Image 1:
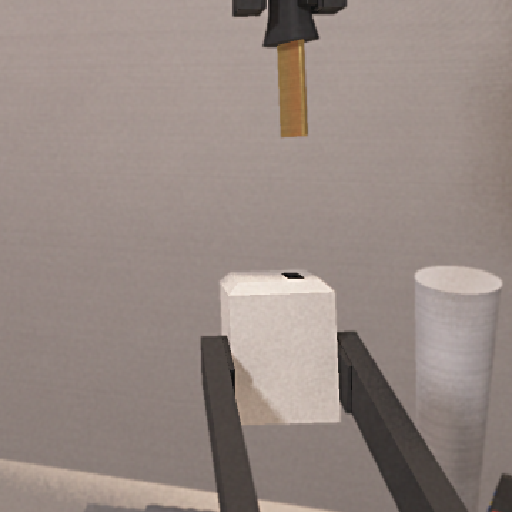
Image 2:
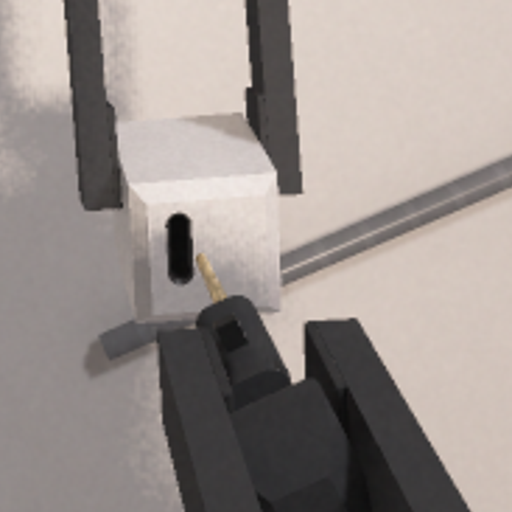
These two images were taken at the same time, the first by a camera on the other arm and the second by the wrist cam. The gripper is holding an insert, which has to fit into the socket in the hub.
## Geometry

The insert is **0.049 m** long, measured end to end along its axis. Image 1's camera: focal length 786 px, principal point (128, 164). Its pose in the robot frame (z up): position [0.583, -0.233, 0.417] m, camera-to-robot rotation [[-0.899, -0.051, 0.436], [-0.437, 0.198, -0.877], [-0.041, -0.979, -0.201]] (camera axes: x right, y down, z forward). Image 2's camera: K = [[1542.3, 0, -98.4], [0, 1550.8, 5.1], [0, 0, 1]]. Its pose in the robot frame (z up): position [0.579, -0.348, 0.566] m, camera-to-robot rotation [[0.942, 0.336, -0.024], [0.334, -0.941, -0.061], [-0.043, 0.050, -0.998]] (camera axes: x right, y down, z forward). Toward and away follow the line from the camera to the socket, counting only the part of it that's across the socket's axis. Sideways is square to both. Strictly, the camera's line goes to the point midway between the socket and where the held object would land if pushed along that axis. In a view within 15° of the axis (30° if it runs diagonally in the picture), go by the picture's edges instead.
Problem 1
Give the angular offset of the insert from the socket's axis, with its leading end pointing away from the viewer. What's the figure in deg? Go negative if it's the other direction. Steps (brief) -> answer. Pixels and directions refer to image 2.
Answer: Leading end at (213, 282)
30 mm back along its center line: (269, 411)
If it were straight, that would be at (269, 420)
The difference has a component of 7.9 px toward the viewer
At about 9.41 px/mm, that's 7.9 / 9.41 = 0.8 mm
Its tail end leans asin(0.8 / 30) = 2° that way, so its leading end points away from the viewer
Final answer: +2

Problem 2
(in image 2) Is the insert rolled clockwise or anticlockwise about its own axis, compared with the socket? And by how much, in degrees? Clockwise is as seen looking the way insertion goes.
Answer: 23° anticlockwise

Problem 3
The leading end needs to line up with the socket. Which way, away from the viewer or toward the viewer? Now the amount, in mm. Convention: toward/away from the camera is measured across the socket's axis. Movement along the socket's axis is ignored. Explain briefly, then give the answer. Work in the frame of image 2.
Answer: Image 2: leading end at (213, 282), socket at (179, 249)
Image 1: leading end at (293, 137), socket at (292, 275)
Let g be the gap along the axis, d the offset away from image 2's camera, and s the offset to the right in image 2
s ≈ 2.3 mm
In image 2 it looks 4.7 mm out along the axis: 0.43 g + 0.9 d - 0.01 s = 4.7
In image 1 it looks 25.7 mm out along the axis: 0.99 g + 0.12 d - 0.06 s = 25.7
Solving: g = 27.0 mm, d = -7.7 mm
Final answer: 7.7 mm away

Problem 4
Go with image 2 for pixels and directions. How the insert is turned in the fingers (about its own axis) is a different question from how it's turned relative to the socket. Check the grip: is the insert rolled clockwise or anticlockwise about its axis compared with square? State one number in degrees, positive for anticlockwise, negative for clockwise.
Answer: +23
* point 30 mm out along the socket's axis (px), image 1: (286, 123)
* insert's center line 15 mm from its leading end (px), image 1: (290, 56)
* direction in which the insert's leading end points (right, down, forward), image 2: [0.02, -0.23, 0.97]
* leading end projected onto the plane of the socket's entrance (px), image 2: (177, 192)
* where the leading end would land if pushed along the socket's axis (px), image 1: (300, 281)

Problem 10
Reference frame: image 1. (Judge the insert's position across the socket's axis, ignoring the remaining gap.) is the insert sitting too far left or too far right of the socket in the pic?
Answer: too far right

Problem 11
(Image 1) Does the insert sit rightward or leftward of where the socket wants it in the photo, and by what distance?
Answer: Rightward, 1.4 mm
